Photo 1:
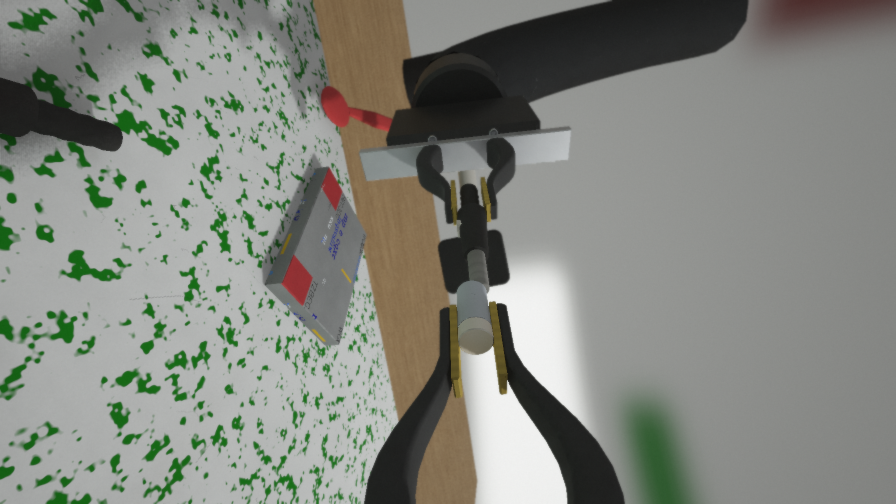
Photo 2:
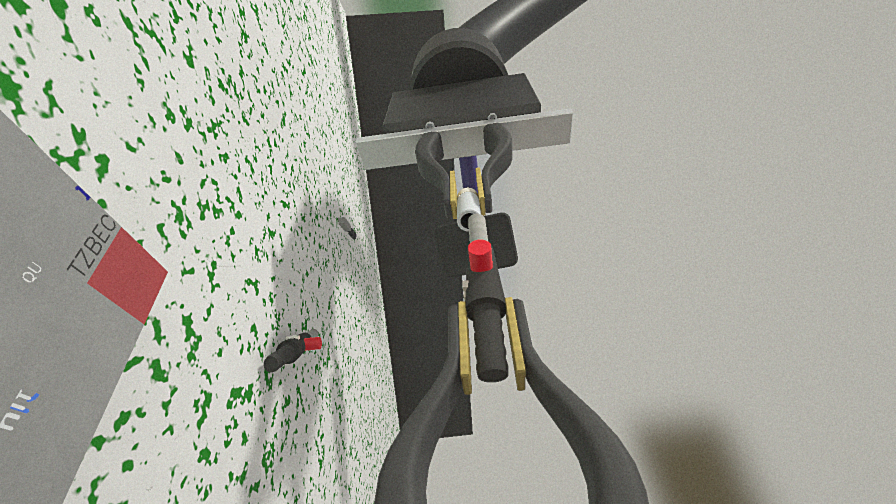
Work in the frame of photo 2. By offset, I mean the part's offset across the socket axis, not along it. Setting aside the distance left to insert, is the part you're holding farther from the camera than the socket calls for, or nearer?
Nearer
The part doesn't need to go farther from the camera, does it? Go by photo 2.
Yes, it does.
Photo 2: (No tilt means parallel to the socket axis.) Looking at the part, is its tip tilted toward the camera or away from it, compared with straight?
toward
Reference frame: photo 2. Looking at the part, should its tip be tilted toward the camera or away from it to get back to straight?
away
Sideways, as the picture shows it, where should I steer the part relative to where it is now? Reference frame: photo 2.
Further left
